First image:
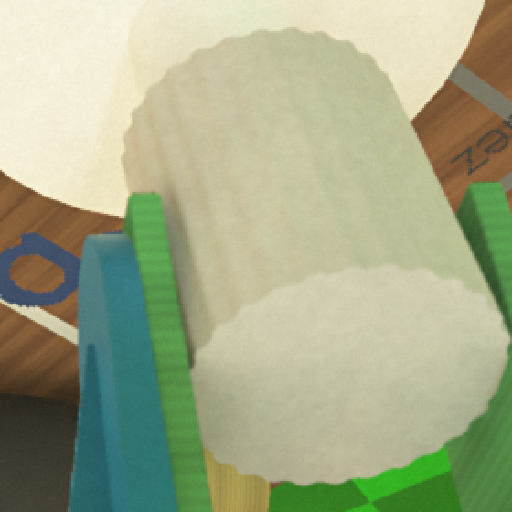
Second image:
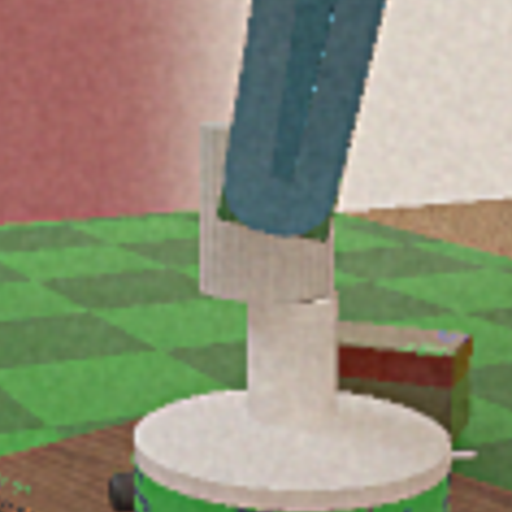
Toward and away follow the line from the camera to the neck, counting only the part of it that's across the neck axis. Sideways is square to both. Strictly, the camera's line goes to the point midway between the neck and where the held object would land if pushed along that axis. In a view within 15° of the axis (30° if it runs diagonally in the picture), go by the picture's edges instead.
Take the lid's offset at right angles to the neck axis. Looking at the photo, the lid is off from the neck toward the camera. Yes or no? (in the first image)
Yes

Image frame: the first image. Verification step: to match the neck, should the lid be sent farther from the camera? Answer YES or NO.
YES

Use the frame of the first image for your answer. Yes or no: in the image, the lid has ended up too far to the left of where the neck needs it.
No

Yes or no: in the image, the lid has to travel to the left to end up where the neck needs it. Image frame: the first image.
Yes
